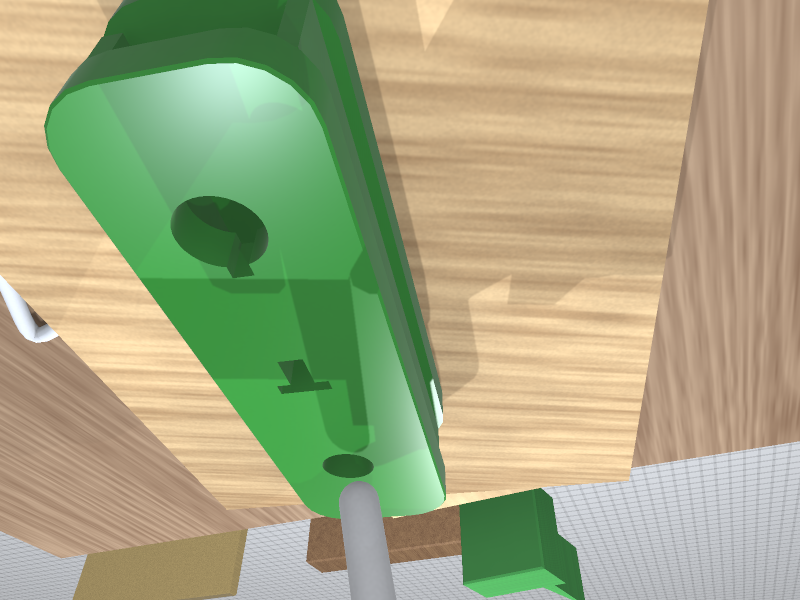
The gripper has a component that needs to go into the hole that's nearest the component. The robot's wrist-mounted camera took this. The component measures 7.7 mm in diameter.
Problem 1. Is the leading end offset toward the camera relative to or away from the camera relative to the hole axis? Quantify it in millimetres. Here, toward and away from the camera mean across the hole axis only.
Toward, 0.9 mm
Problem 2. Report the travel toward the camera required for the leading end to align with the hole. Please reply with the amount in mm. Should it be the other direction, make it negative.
-0.9
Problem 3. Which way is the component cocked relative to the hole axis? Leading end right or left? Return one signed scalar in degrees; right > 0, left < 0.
-11.3
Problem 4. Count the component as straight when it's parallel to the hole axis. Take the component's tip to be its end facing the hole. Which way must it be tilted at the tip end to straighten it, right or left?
right
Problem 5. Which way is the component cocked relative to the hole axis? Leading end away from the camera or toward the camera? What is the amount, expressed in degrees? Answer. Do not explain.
Away, 1.4 degrees
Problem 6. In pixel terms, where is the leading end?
[356, 483]
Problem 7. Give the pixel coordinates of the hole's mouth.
[348, 466]
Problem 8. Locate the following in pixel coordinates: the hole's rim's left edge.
[322, 465]
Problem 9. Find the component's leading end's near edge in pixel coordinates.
[356, 479]
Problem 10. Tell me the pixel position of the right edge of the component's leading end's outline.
[365, 482]
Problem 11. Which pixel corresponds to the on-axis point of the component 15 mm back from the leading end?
[367, 560]
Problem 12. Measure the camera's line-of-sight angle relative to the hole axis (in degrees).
63.4 degrees
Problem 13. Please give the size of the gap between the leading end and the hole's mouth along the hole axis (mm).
4.0 mm
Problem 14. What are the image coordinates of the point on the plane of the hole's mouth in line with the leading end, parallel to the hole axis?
[357, 464]
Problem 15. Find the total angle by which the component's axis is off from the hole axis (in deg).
11.4 degrees
